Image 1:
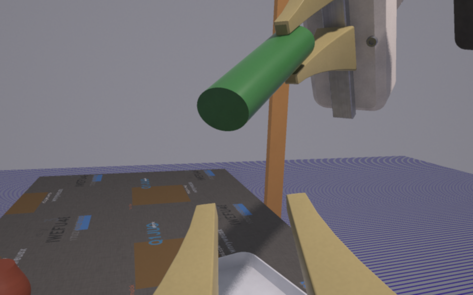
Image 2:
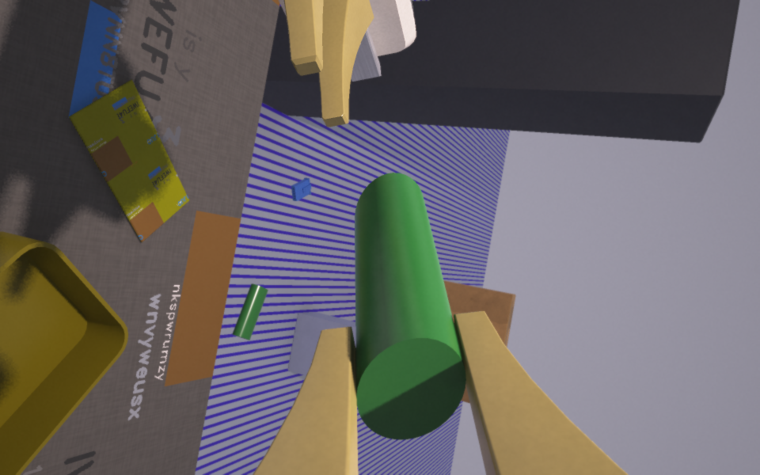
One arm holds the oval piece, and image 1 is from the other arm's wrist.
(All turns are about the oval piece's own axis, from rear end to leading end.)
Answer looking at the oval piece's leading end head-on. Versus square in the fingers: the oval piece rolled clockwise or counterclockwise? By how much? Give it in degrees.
17 degrees counterclockwise

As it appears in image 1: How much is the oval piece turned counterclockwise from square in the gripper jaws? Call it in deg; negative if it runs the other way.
17

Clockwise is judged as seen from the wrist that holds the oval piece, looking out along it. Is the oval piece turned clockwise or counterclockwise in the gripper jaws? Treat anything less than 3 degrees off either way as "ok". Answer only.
Clockwise
